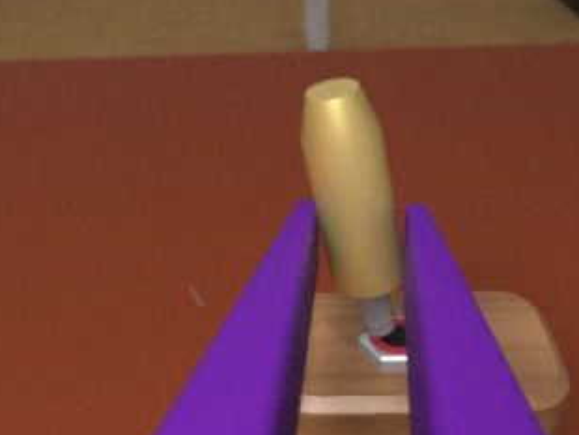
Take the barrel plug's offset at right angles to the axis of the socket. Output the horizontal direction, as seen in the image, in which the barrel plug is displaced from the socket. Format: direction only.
left
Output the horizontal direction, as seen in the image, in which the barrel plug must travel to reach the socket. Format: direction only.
right
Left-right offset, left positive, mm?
3 mm
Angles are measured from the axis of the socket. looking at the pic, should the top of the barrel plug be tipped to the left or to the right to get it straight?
right
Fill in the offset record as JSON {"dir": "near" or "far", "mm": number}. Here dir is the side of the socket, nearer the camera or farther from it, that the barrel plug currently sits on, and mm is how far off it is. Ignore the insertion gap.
{"dir": "near", "mm": 1}
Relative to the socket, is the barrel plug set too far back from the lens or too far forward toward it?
Too far forward toward the lens, 1 mm.
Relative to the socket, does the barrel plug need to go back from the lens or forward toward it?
Back from the lens, 1 mm.
